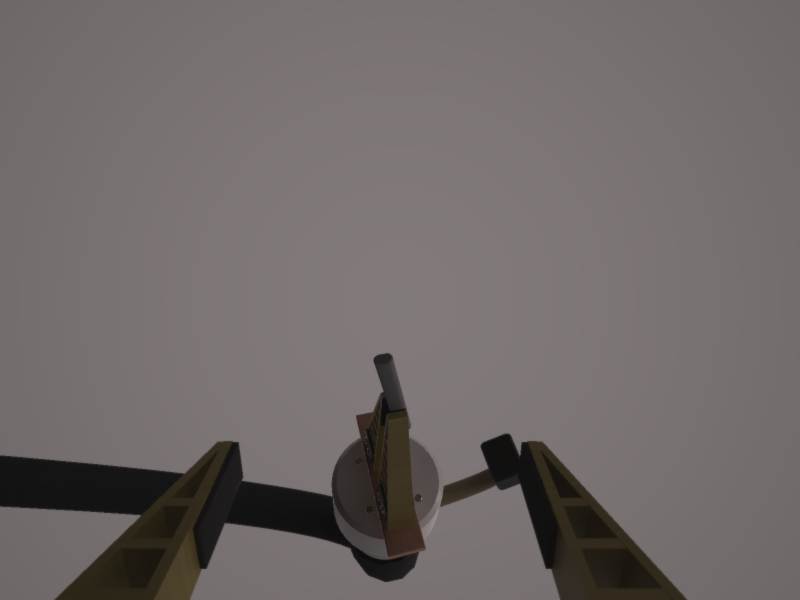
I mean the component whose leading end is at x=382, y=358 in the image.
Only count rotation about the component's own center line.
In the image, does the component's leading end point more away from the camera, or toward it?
toward

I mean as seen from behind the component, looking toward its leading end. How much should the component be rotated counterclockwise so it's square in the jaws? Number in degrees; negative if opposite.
-7.5
